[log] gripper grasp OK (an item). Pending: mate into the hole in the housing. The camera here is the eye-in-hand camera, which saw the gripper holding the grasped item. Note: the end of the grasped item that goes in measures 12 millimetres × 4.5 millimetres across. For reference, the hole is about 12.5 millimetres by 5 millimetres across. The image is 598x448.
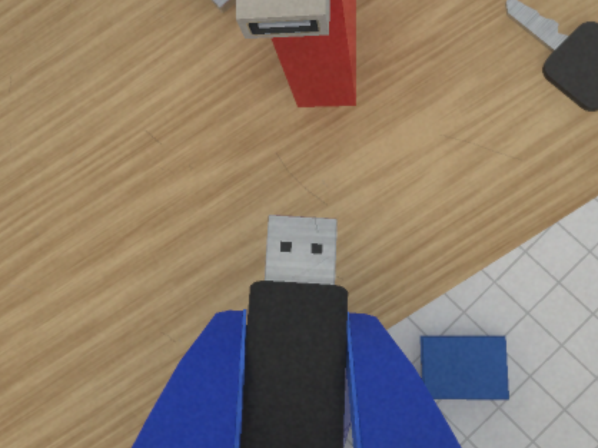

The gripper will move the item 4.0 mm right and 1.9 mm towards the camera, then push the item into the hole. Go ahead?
Not yet. That move goes the wrong way. Swing the item's rear end 2 degrees right and 7 degrees away from the camera, pivoting on its tip. Twist it 9 degrees counterclockwise, as seen from its rear end. Move the item 4.0 mm left and 1.9 mm towards the camera. Then slide it straight in.
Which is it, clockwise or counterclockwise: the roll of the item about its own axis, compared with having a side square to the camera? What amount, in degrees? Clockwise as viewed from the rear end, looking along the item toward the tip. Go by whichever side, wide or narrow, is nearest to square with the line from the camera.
clockwise, 2 degrees
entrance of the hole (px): (283, 27)
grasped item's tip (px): (302, 219)
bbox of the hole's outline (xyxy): [247, 19, 319, 34]
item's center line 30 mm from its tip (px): (293, 394)
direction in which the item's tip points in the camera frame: [0.06, -0.96, 0.28]
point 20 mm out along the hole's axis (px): (281, 133)
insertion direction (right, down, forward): [0.02, -0.99, 0.16]
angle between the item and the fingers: 35 degrees
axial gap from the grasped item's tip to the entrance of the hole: 35.1 mm
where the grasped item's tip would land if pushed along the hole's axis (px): (305, 31)
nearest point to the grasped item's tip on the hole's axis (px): (279, 217)
